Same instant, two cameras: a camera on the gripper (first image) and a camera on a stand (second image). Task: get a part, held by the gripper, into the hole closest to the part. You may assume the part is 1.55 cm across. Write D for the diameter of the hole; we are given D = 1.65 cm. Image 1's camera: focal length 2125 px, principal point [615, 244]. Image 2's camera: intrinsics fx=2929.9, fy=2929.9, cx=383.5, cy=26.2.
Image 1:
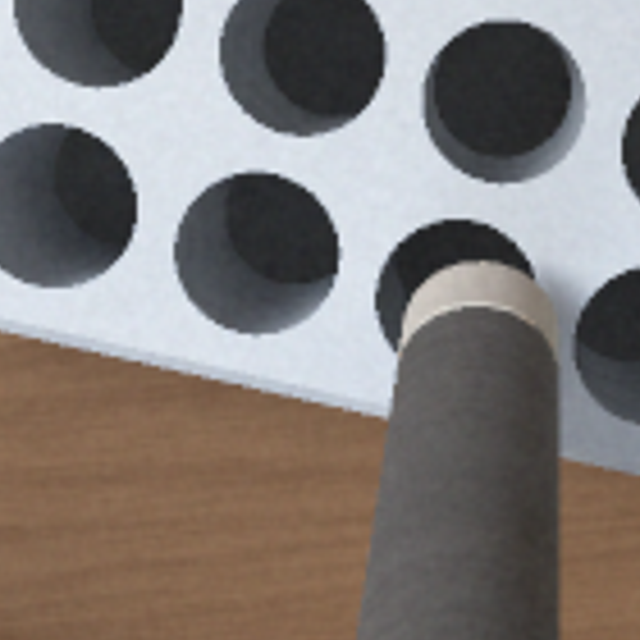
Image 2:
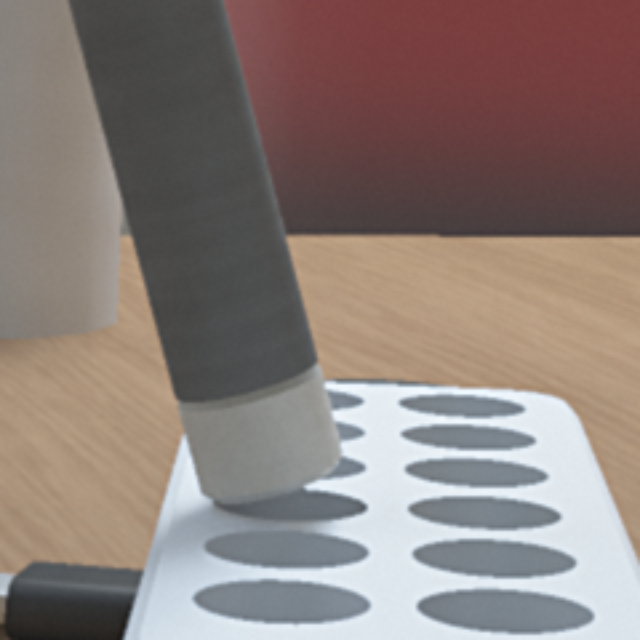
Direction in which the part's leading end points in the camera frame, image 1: [-0.03, -0.40, 0.92]
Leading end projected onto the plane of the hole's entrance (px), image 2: [272, 509]
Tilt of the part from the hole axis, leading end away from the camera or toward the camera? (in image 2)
Away
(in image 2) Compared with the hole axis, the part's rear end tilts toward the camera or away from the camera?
Toward
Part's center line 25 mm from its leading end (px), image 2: [213, 252]
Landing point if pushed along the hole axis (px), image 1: [481, 324]
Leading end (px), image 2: [274, 480]
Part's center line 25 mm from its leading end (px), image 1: [472, 450]
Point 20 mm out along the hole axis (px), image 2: [299, 316]
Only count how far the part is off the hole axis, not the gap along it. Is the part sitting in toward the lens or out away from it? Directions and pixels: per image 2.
in
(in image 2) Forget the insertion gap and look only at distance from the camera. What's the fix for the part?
Move it away from the camera.
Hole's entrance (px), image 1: [457, 300]
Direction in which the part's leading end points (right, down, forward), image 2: [0.25, 0.96, 0.10]
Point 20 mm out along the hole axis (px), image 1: [453, 329]
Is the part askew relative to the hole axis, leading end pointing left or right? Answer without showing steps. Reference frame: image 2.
Right
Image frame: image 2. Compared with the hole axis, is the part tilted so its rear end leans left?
Yes
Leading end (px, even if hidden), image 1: [481, 328]
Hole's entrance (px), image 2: [290, 504]
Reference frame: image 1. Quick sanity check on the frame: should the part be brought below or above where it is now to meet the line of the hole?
Above
